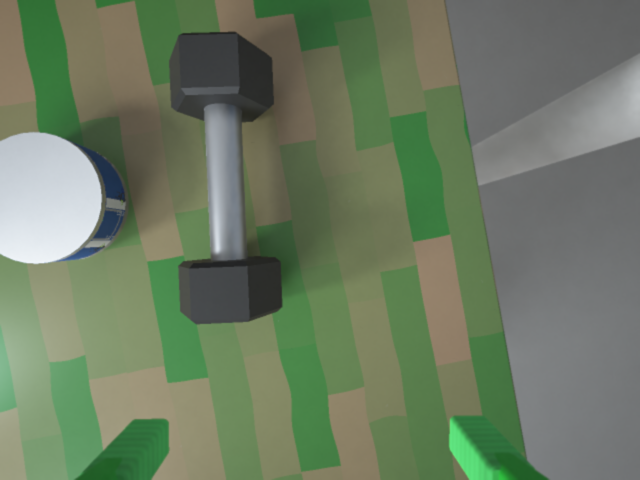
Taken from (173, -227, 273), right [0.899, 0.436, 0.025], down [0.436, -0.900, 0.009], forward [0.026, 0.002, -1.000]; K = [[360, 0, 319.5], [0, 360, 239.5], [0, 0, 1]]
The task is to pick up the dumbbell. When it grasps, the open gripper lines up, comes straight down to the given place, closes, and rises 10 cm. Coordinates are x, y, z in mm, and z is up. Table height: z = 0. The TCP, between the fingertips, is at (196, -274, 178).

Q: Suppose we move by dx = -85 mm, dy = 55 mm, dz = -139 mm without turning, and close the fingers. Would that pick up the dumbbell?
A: No
